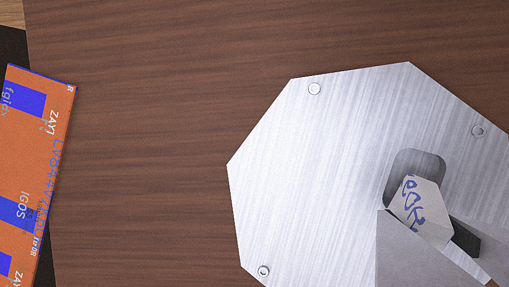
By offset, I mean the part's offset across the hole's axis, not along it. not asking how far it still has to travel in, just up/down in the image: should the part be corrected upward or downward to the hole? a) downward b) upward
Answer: b
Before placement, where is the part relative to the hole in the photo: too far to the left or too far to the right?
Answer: It's too far to the left.
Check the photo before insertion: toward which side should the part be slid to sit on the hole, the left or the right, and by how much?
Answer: The right, 1 mm
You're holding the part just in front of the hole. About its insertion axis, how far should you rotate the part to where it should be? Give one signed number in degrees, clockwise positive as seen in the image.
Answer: -6°
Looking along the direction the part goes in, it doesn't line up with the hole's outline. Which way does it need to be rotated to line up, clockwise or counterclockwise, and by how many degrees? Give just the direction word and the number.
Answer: counterclockwise 6
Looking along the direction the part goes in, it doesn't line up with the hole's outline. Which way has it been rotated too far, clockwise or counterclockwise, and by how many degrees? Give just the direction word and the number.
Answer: clockwise 6
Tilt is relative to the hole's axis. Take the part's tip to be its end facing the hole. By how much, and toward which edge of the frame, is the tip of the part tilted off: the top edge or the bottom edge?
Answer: 17° toward the top edge
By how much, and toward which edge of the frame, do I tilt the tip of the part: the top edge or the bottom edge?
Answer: 17° toward the bottom edge
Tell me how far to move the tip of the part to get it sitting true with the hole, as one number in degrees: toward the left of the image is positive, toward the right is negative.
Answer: 2°
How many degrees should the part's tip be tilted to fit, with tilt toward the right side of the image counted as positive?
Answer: -2°
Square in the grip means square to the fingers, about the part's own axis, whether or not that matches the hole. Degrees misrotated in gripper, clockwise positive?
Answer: +16°
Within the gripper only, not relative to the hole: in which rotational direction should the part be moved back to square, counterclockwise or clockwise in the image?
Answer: Counterclockwise
